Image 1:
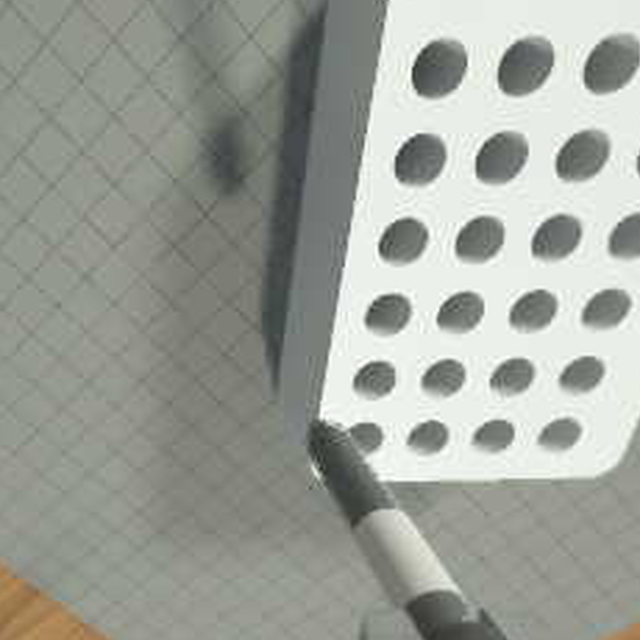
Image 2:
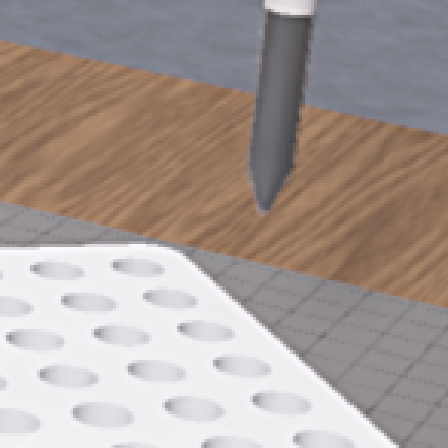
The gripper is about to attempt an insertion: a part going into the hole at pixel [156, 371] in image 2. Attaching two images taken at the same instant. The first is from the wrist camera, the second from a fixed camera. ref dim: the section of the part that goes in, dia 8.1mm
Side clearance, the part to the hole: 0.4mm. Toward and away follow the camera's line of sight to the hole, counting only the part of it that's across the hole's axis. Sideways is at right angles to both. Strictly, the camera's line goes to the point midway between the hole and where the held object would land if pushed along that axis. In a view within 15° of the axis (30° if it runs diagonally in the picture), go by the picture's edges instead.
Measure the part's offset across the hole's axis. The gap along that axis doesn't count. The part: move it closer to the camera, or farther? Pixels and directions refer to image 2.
Closer

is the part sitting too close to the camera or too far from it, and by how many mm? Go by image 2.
too far from the camera, 40.0 mm

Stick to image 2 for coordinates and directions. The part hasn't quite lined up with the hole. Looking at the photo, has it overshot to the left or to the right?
It has overshot to the right.

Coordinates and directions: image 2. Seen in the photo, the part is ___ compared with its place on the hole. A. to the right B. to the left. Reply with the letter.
A
